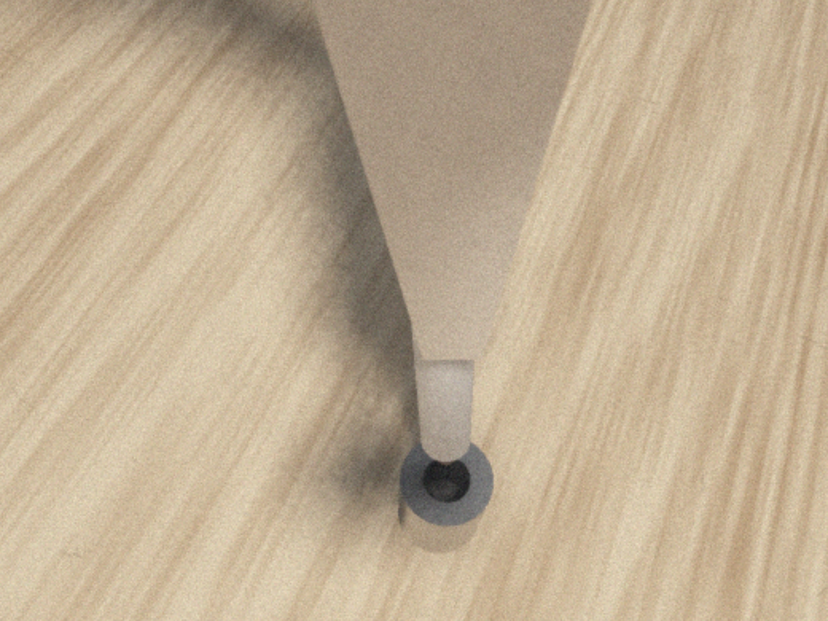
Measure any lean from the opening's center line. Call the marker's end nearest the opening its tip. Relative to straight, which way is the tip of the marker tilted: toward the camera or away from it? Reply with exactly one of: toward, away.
toward
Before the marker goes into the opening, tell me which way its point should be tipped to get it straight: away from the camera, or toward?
Away
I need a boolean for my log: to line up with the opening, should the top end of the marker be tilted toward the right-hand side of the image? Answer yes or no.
yes
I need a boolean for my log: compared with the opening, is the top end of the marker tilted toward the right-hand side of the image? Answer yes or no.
no
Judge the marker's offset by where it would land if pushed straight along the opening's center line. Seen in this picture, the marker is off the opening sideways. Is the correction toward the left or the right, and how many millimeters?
Toward the right, 1.1 mm
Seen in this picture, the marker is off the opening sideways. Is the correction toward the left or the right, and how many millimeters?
Toward the right, 1.1 mm
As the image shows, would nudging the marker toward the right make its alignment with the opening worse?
No
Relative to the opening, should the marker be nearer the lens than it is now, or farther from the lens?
Nearer
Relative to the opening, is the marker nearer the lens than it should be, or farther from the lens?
Farther
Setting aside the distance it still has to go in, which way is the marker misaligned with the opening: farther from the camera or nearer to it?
Farther
